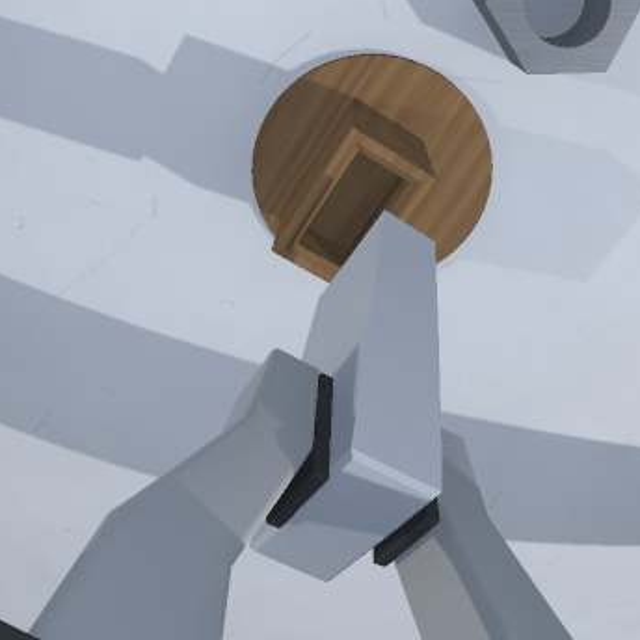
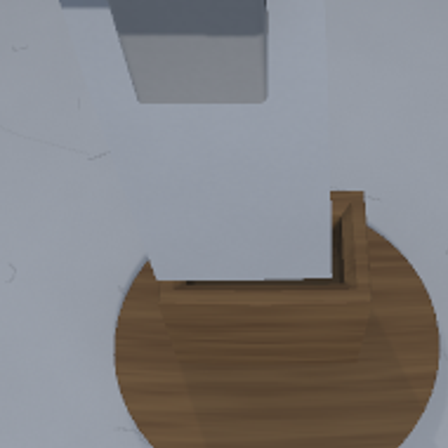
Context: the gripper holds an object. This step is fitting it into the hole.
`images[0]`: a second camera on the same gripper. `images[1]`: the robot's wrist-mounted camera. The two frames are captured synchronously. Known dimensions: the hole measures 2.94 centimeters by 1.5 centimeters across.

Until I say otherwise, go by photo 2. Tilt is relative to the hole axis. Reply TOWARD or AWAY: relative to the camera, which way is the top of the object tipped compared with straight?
AWAY
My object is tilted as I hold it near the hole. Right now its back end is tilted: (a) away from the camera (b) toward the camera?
a
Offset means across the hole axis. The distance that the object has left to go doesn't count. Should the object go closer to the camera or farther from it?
Farther
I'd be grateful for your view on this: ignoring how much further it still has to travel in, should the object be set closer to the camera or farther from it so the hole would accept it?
farther
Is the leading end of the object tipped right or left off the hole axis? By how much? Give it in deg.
Right, 3°
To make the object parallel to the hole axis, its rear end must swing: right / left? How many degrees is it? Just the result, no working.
Right, 3°
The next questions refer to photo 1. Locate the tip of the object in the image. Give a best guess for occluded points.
(375, 269)
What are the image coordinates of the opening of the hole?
(351, 216)
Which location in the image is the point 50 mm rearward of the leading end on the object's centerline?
(354, 415)
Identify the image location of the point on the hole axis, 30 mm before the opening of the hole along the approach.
(351, 275)
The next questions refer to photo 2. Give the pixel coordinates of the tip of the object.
(245, 247)
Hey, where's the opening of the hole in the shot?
(265, 245)
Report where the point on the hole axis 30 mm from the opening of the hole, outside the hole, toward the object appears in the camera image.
(261, 153)
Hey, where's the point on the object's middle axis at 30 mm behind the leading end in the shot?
(223, 127)
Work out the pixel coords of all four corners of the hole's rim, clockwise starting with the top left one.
(189, 211), (341, 210), (345, 279), (184, 280)
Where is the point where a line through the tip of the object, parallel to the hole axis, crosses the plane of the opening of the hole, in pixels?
(248, 284)
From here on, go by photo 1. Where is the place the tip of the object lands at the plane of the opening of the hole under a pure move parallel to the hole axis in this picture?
(373, 241)
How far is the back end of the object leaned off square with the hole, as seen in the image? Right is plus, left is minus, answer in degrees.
-6°
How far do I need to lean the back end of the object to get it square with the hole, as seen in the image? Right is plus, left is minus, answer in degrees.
6°
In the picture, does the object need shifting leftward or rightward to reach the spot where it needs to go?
It needs shifting leftward.
